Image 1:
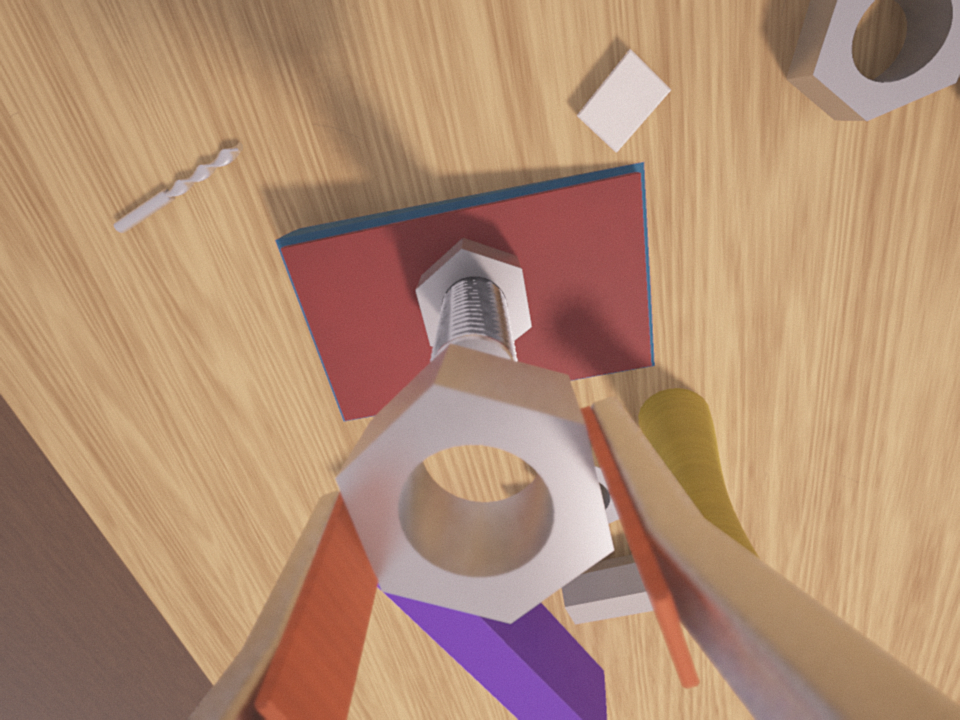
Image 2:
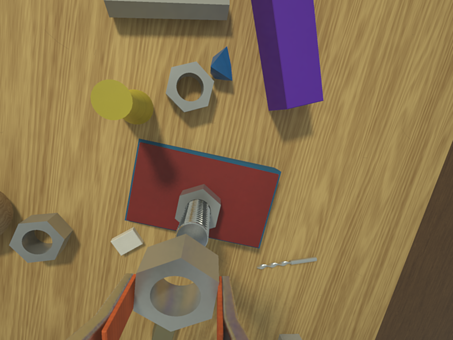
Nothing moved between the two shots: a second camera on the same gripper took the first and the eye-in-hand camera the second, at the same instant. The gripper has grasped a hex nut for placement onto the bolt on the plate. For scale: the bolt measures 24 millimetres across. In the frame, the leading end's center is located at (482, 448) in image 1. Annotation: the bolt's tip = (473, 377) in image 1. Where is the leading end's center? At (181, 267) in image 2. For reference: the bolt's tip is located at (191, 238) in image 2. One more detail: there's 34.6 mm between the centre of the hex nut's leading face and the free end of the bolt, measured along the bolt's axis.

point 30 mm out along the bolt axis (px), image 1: (473, 443)
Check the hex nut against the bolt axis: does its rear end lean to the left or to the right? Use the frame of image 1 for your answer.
left
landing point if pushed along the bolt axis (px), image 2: (188, 239)
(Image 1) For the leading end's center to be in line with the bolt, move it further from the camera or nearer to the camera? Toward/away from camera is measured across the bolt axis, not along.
further
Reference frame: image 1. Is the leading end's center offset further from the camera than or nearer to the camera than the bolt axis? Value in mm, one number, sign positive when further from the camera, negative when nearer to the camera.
-2.0
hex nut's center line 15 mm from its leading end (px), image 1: (477, 494)
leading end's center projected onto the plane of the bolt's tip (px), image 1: (480, 370)
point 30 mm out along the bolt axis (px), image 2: (186, 261)
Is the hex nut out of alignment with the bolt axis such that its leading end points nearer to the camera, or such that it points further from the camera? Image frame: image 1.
further
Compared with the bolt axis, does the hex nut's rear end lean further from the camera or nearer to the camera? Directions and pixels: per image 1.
nearer
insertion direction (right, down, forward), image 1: [-0.01, -0.42, 0.91]
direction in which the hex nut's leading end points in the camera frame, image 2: [-0.04, -0.31, 0.95]
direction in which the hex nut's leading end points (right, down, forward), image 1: [0.05, -0.32, 0.95]
